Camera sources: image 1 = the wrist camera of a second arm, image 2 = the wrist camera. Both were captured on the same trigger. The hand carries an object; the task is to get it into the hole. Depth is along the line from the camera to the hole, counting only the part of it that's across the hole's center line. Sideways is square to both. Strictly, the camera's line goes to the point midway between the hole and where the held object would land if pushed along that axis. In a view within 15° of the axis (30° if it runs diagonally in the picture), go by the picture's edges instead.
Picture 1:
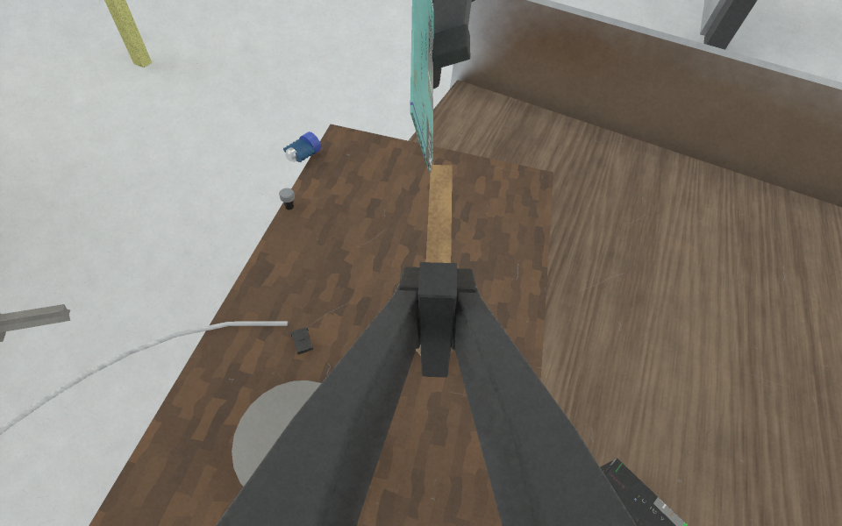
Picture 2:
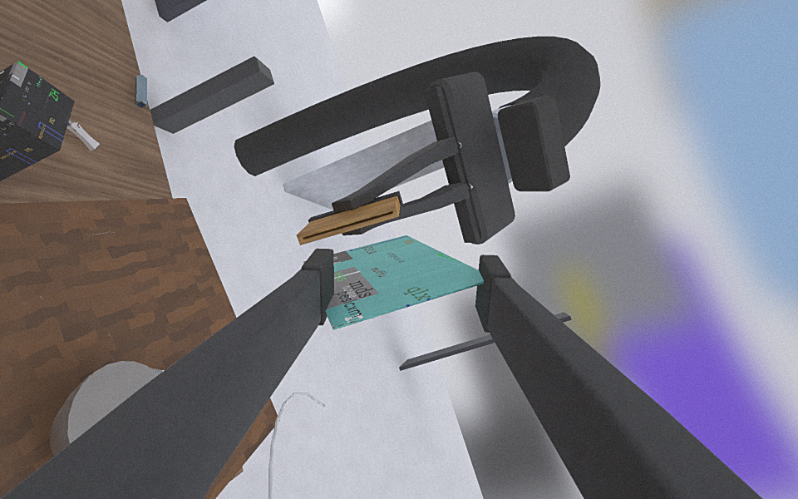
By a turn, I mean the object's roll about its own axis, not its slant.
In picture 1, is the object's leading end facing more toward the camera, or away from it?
Toward
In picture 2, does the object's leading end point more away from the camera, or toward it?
Away
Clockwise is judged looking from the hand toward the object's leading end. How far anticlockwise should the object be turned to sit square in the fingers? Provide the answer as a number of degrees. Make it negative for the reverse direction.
-13
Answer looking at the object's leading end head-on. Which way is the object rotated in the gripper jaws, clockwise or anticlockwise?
Clockwise
